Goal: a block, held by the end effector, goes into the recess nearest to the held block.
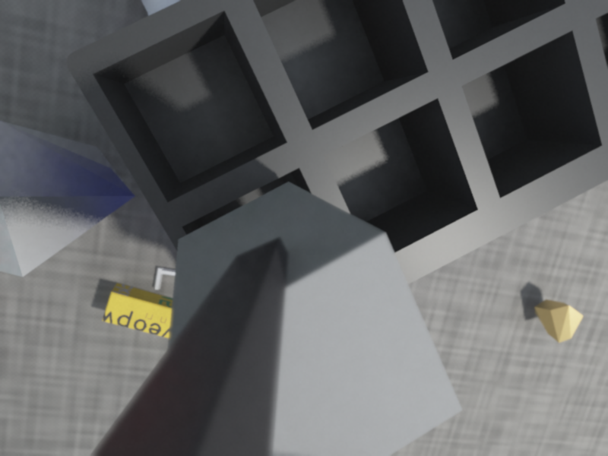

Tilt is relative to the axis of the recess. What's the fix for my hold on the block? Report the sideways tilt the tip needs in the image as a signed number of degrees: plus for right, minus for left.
5°
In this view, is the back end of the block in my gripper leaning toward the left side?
No
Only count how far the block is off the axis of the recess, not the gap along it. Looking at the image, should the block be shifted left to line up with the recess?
No
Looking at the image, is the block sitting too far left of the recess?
Yes
